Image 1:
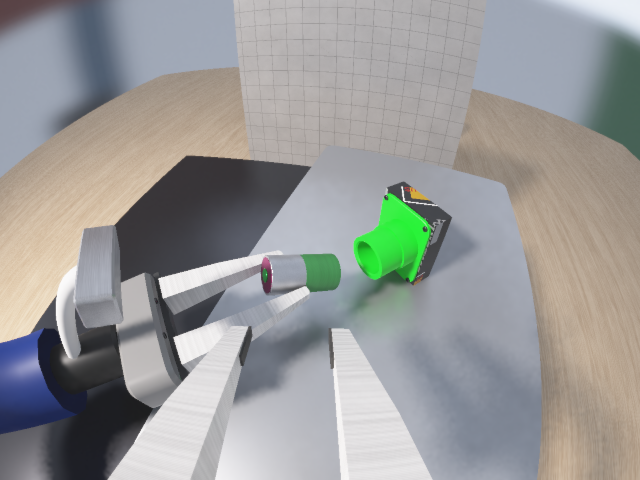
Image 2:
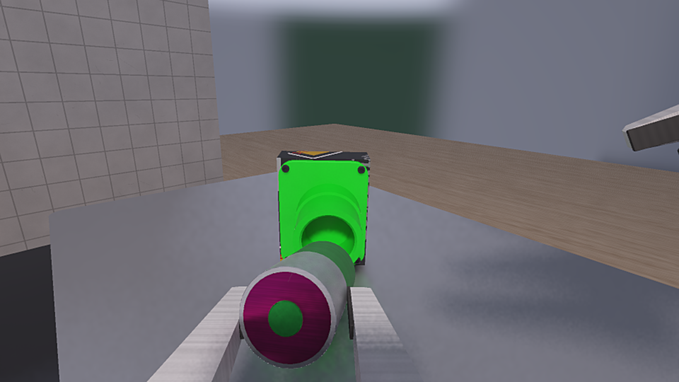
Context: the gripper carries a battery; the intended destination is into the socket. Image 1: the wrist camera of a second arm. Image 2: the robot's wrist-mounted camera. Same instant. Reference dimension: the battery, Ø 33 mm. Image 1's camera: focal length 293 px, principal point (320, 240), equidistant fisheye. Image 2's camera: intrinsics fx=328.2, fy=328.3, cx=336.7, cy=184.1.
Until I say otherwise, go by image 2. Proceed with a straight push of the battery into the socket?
No. Swing the battery's rear end 11° to the right and 19° further from the camera, pivoting on its tip. Shift the battery 2.3 mm to the right and 2.3 mm further from the camera. Then slide it straight in.
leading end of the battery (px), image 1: (331, 271)
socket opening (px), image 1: (366, 258)
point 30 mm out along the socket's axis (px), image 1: (340, 271)
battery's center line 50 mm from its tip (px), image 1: (278, 274)
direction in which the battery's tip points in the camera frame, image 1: [0.89, 0.00, 0.46]
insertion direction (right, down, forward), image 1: [0.85, -0.36, 0.37]
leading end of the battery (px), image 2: (323, 273)
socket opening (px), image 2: (328, 241)
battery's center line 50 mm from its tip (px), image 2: (295, 306)
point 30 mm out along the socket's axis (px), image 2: (327, 267)
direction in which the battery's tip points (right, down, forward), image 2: [0.15, 0.03, 0.99]
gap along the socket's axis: 38.6 mm
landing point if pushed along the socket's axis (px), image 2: (324, 238)
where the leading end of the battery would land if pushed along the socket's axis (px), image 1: (365, 255)
